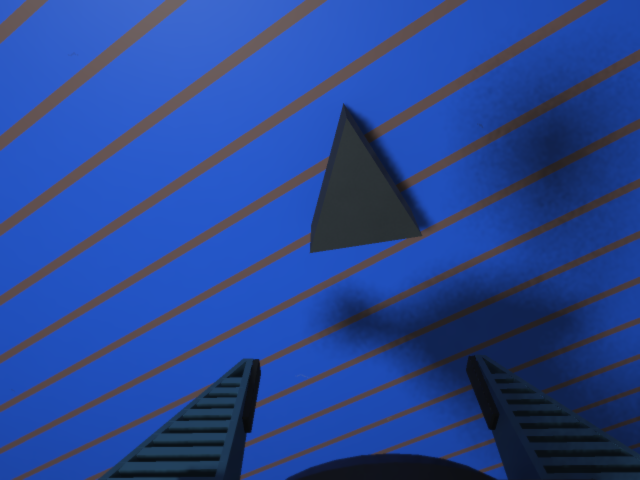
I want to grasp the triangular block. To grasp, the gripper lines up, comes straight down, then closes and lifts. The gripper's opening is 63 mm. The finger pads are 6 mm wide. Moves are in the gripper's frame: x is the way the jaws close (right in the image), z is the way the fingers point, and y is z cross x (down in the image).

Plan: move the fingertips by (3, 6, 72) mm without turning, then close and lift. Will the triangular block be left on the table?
Yes
